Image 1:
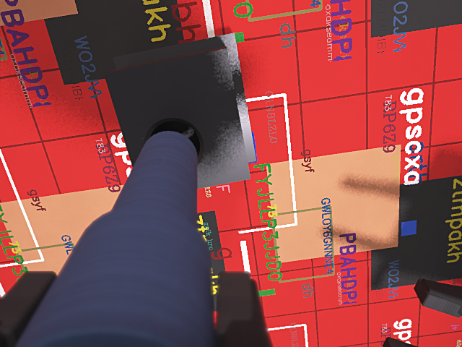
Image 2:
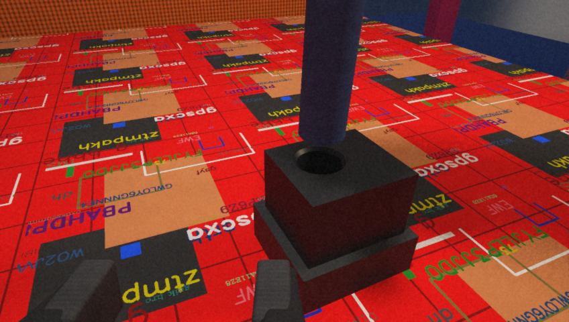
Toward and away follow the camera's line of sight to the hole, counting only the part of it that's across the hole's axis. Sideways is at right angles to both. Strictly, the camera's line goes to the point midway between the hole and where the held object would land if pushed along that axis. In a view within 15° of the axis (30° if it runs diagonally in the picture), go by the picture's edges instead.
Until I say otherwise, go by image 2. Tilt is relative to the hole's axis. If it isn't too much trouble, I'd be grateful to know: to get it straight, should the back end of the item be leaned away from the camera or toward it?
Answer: Away
